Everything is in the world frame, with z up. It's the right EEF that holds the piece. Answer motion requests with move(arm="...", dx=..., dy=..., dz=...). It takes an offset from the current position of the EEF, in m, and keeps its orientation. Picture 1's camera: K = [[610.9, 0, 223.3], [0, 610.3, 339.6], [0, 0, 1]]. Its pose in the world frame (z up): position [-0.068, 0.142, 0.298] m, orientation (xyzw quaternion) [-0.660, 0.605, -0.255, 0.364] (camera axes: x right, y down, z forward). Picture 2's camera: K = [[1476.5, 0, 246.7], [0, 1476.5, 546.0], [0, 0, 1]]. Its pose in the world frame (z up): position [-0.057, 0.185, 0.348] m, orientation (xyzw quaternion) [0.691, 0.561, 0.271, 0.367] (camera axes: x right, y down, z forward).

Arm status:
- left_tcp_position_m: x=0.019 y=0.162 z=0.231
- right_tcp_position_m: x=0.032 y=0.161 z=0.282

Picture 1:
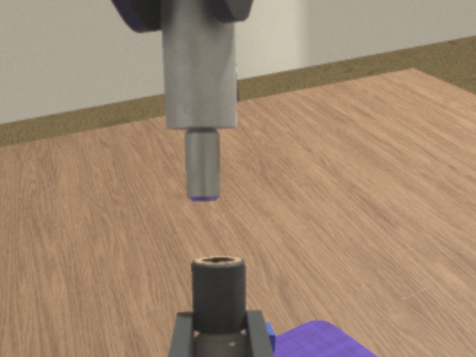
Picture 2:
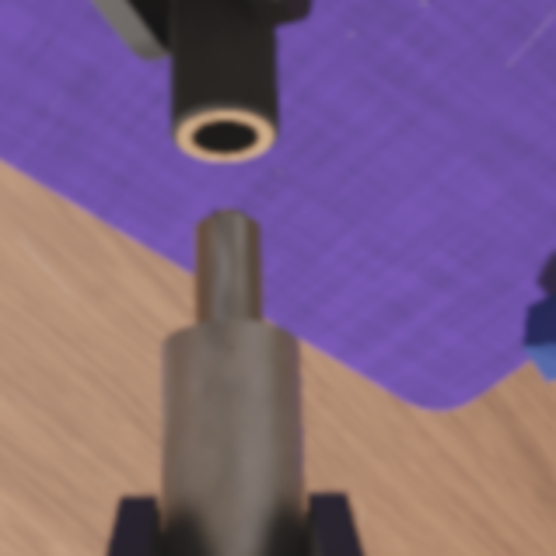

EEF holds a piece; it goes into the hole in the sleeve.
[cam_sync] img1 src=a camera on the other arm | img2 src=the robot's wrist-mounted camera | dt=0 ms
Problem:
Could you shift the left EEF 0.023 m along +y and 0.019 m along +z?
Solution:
move(arm="left", dx=0.000, dy=0.023, dz=0.019)
